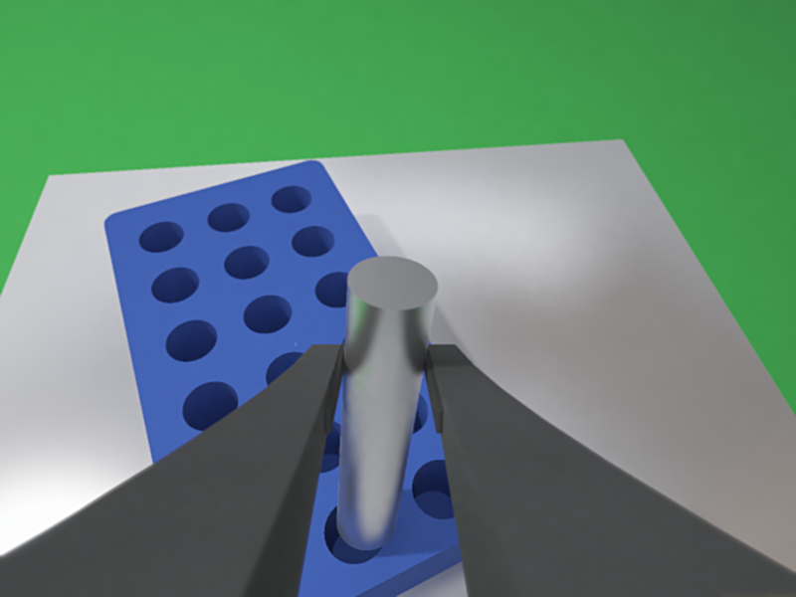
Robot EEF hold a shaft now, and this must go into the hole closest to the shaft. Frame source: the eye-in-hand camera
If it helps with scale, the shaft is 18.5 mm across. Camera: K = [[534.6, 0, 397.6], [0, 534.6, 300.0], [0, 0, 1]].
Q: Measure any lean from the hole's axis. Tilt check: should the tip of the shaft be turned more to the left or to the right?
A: right
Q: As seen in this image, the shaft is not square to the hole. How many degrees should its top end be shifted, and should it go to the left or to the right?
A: 4 degrees, to the left
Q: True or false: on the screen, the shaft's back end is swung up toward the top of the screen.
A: True
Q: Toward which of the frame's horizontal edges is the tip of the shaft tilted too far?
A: Toward the bottom edge
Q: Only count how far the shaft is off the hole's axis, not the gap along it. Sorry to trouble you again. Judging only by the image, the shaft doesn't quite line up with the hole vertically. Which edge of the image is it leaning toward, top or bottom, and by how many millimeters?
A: Top, 2.1 mm
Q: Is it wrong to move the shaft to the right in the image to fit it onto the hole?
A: Yes
